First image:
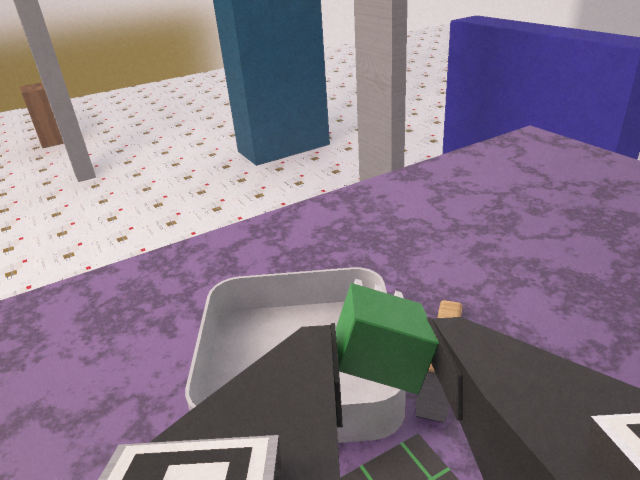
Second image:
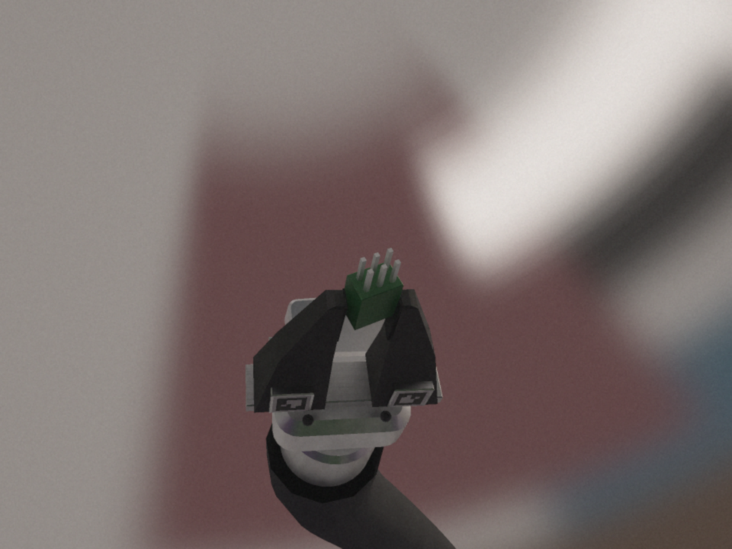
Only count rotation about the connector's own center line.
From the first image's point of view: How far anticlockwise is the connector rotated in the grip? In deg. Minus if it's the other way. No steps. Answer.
-21
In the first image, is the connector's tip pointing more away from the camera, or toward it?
away
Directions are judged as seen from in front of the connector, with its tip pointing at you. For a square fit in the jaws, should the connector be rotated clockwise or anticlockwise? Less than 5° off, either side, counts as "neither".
clockwise
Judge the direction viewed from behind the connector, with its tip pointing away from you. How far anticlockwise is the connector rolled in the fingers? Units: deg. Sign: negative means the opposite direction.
-21
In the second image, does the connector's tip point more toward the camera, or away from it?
toward
